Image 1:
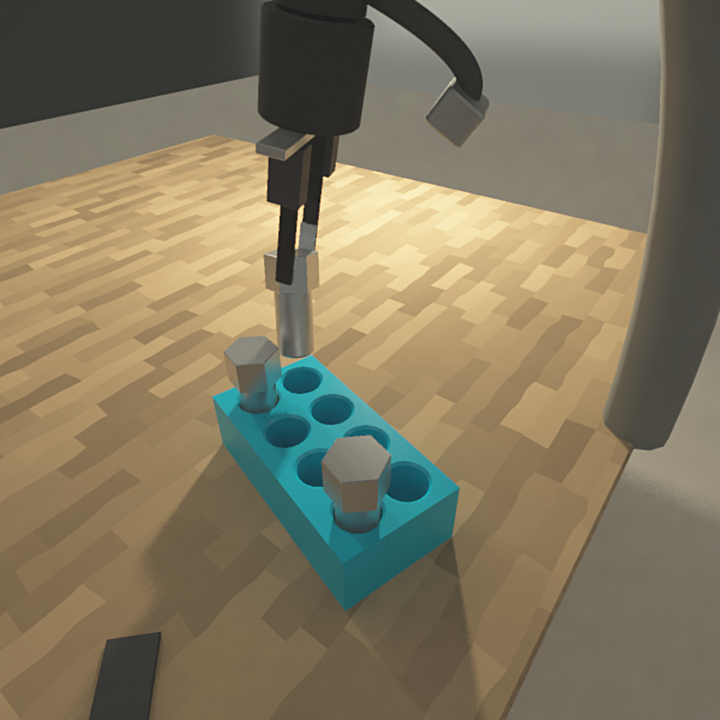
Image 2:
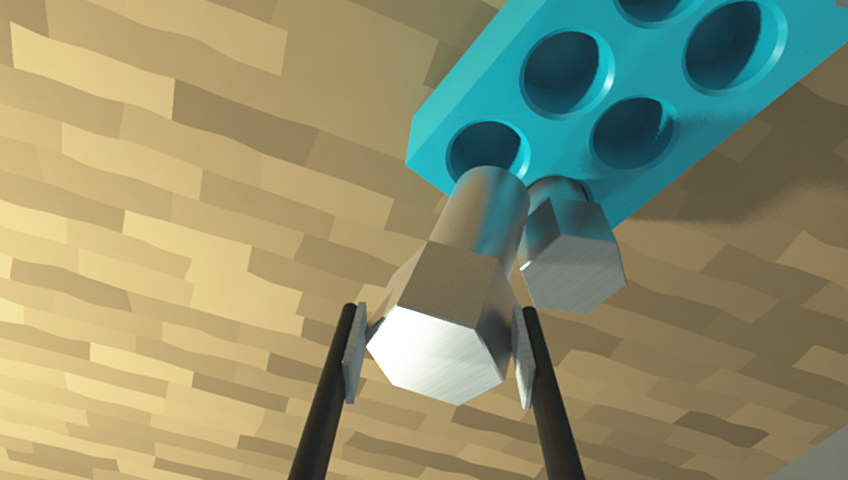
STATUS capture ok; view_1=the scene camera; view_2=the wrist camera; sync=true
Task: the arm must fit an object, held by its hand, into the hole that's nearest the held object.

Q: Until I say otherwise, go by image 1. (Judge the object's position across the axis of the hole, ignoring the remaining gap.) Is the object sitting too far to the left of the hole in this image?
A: Yes
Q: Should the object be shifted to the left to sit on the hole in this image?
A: No
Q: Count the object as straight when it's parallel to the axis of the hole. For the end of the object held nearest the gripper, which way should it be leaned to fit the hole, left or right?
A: left
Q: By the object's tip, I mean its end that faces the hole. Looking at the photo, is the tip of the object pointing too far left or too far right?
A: It's pointing too far left.
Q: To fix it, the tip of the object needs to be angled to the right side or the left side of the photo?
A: It needs to be angled to the right side.
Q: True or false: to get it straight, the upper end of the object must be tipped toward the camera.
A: True
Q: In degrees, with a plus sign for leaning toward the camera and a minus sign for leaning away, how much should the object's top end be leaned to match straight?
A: +16°
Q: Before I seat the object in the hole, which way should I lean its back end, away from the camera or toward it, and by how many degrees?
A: Toward the camera, by 16 degrees.
